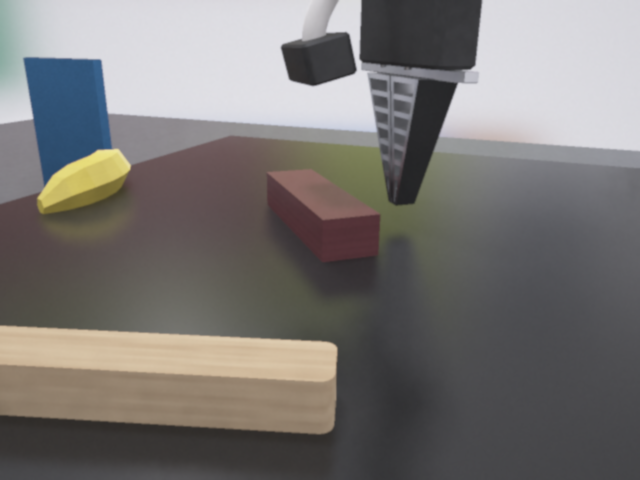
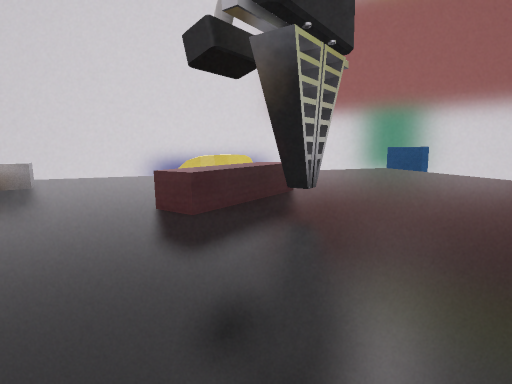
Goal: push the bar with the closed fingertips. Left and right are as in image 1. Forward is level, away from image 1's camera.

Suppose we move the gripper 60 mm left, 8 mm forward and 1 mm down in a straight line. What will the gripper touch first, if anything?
The bar
